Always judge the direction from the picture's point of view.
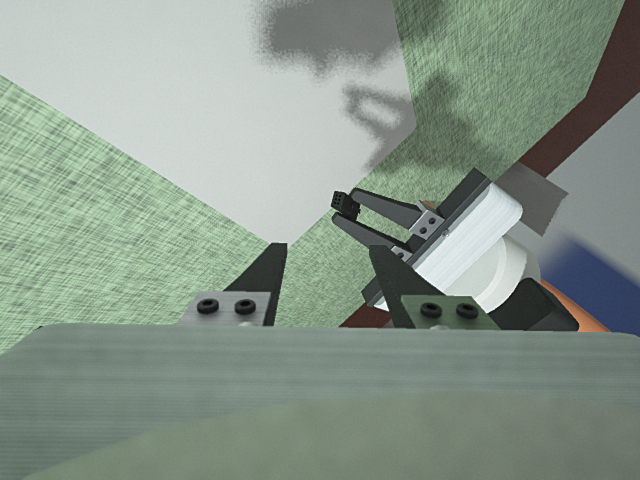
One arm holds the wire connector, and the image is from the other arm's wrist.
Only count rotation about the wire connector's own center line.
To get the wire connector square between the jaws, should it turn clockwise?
yes
